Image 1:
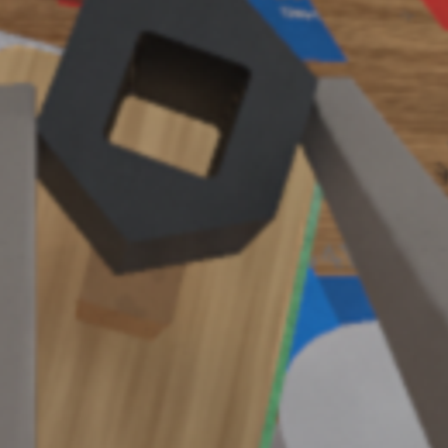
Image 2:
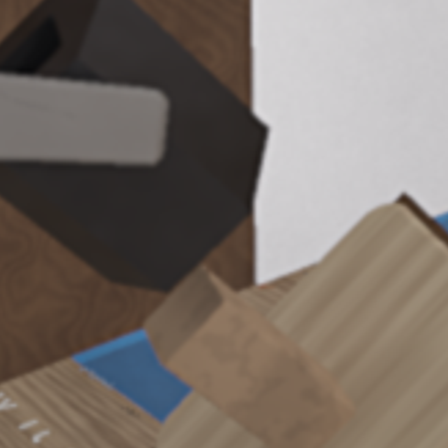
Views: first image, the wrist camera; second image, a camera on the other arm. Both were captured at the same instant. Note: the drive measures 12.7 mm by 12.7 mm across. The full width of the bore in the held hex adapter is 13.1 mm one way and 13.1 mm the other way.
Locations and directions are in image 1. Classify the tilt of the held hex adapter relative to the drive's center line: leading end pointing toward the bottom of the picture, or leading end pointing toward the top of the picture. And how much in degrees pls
0 degrees

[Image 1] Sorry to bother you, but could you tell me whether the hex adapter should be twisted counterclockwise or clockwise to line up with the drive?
Counterclockwise

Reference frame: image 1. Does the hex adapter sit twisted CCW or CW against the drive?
It sits twisted 5° CW.

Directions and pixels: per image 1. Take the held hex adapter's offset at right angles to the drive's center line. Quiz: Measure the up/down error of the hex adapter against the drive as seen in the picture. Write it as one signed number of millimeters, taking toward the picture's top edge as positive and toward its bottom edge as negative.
+12.1 mm

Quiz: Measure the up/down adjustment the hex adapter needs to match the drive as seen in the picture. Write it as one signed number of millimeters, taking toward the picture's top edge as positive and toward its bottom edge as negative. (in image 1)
-12.1 mm
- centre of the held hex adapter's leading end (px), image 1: (156, 158)
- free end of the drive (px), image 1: (136, 264)
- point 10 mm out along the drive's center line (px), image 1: (141, 255)
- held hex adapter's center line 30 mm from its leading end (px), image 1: (176, 106)
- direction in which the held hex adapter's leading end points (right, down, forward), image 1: [-0.04, 0.37, 0.93]
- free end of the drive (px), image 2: (182, 313)
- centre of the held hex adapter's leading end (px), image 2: (191, 207)
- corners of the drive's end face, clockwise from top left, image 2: (201, 263), (225, 301), (162, 367), (141, 325)
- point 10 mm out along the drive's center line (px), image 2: (132, 274)
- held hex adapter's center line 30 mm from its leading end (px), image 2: (31, 71)
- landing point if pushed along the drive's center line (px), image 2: (239, 248)
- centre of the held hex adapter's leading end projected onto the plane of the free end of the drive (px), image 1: (151, 173)

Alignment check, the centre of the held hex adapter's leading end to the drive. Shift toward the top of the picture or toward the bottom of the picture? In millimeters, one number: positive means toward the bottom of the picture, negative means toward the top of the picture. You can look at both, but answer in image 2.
12.3

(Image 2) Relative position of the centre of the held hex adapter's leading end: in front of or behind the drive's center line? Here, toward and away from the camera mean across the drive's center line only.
in front
